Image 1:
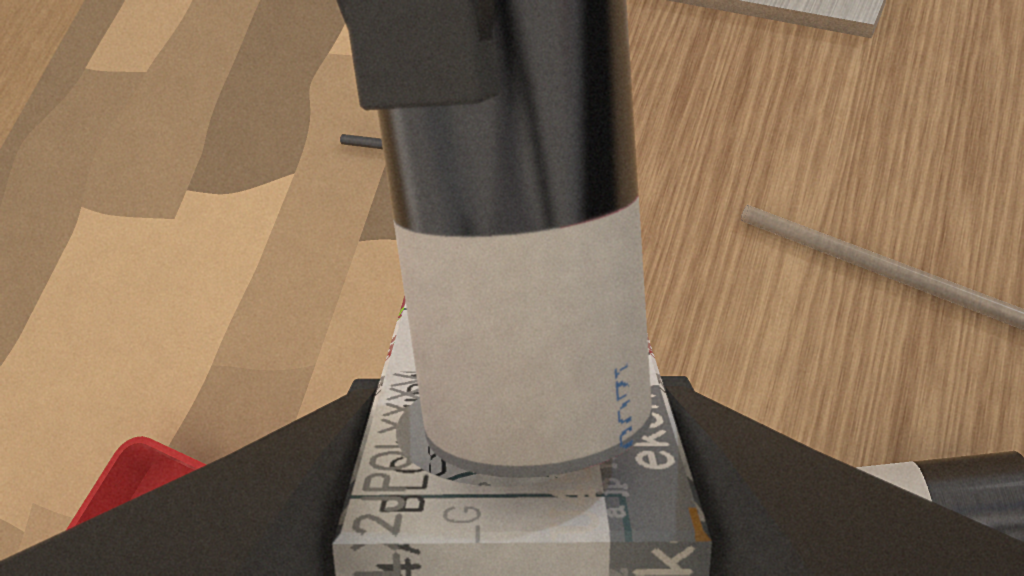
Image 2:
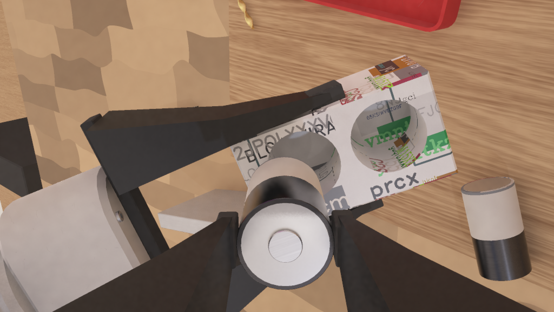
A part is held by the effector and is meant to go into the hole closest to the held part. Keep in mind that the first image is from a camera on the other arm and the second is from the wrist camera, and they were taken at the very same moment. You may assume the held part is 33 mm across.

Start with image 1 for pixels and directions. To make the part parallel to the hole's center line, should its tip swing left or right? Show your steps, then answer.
Tip at (538, 421)
50 mm back along its center line: (501, 72)
If it were straight, that would be at (537, 74)
The difference has a component of 36.0 px left
At about 7.86 px/mm, that's 36.0 / 7.86 = 4.6 mm
Its back end leans asin(4.6 / 50) = 5° that way, so its tip points right
Answer: Left

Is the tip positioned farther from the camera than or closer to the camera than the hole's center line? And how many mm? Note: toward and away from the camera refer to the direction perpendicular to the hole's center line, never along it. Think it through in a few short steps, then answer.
Image 1: tip at (538, 421), hole at (502, 425)
Image 2: tip at (284, 191), hole at (303, 166)
Let g be the gap along the axis, d the offset away from image 1's camera, and s the offset to the right in image 1
s ≈ 5.5 mm
In image 1 it looks 0.5 mm out along the axis: 0.86 g + 0.51 d - 0.01 s = 0.5
In image 2 it looks -9.2 mm across the axis (right is positive): 0.95 d + 0.31 s = -9.2
Solving: g = 7.5 mm, d = -11.5 mm
Answer: 11.5 mm closer

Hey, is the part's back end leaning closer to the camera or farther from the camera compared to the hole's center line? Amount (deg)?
4° farther
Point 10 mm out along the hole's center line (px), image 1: (501, 370)
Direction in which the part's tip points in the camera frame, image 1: [0.10, 0.94, 0.31]
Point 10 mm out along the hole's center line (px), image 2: (304, 174)
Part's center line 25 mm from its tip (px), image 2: (284, 209)
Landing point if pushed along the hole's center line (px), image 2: (284, 185)
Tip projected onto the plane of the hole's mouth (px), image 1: (538, 465)
